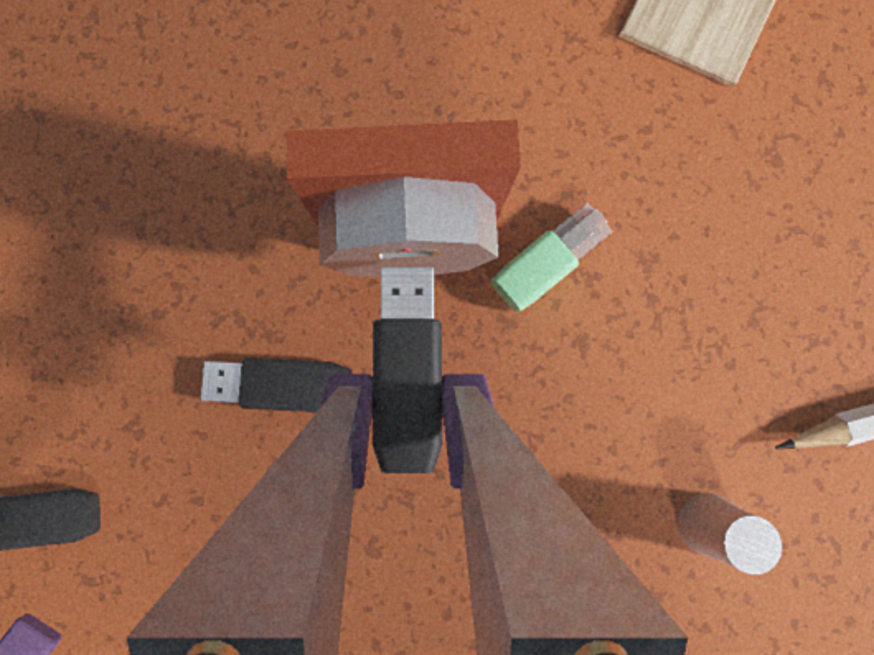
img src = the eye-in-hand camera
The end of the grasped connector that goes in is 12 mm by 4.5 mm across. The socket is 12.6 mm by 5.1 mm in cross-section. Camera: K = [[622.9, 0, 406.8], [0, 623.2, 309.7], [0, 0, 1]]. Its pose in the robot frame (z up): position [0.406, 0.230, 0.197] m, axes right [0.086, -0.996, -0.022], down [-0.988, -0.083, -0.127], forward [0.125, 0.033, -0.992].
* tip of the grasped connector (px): (407, 268)
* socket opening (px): (406, 254)
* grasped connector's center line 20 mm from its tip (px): (407, 355)
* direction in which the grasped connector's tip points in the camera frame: [0.00, -0.99, 0.13]
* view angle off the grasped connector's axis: 79°
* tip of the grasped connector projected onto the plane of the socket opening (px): (406, 254)
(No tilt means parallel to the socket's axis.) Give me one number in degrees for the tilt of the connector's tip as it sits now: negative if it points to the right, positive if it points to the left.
-2°
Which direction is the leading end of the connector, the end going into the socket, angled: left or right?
right
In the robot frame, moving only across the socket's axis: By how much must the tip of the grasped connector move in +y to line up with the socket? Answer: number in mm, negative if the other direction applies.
0.0
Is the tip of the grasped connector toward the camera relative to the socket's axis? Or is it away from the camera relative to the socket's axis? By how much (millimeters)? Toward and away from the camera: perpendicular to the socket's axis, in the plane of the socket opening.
0.2 mm away
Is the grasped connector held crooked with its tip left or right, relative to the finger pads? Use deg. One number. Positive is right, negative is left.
0
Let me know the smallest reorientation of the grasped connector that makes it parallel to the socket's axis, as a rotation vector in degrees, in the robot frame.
[0, 0, 2]
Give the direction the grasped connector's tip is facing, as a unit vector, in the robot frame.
[1.00, 0.09, 0.00]
